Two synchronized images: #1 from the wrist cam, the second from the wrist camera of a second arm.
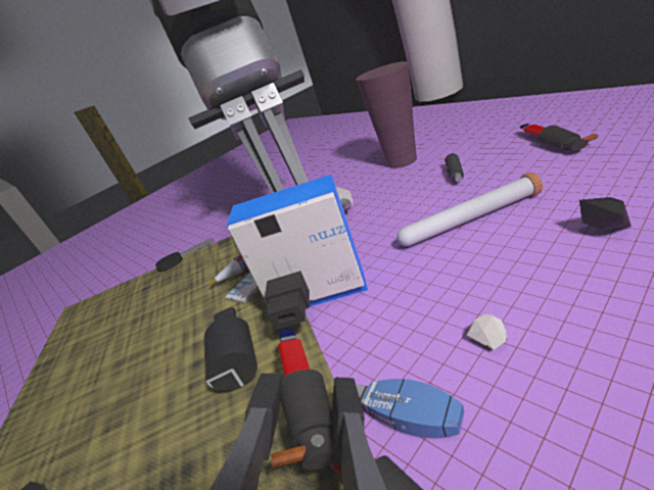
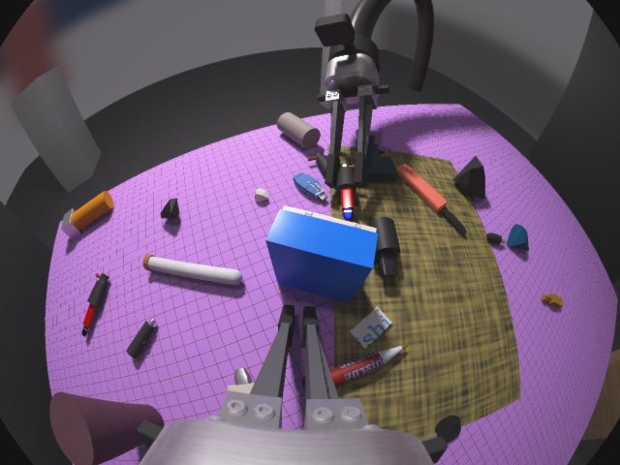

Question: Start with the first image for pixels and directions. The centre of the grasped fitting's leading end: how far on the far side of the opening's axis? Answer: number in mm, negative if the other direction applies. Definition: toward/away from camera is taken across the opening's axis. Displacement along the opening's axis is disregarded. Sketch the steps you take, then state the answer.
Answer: The first image: tip at (285, 329), opening at (286, 317)
The second image: tip at (348, 219), opening at (346, 227)
Let g be the gap along the axis, d the offset away from the first image's camera, and s the offset to the right in the first image
s ≈ -0.1 mm
In the first image it looks 6.2 mm out along the axis: 0.65 g + 0.76 d = 6.2
In the second image it looks 7.2 mm out along the axis: 0.81 g - 0.55 d - 0.22 s = 7.2
Solving: g = 9.1 mm, d = 0.4 mm
Answer: 0.4
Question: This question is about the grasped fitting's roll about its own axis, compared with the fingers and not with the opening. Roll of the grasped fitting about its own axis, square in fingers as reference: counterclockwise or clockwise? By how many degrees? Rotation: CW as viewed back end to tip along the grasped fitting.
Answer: 6 deg counterclockwise
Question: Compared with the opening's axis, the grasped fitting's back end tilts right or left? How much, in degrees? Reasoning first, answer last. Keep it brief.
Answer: Tip at (285, 329)
50 mm back along its center line: (306, 404)
If it were straight, that would be at (281, 414)
The difference has a component of 24.4 px right
At about 2.46 px/mm, that's 24.4 / 2.46 = 9.9 mm
Its back end leans asin(9.9 / 50) = 11° that way, so its tip points left
Answer: 11 deg right
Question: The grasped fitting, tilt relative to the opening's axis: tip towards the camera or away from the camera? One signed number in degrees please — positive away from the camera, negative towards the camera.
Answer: 6
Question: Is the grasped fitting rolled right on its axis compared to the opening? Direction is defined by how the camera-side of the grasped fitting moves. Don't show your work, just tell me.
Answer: Yes
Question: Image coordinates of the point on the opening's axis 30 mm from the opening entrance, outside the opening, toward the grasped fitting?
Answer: (284, 359)
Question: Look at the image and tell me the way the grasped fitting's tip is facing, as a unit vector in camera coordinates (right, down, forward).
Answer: [-0.26, -0.42, 0.87]
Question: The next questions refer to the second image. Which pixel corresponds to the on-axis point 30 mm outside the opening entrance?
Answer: (351, 202)
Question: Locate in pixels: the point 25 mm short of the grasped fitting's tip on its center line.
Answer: (347, 198)
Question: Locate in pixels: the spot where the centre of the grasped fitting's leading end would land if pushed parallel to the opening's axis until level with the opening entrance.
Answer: (346, 227)
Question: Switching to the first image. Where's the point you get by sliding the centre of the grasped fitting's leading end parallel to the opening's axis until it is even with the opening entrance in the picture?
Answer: (286, 318)
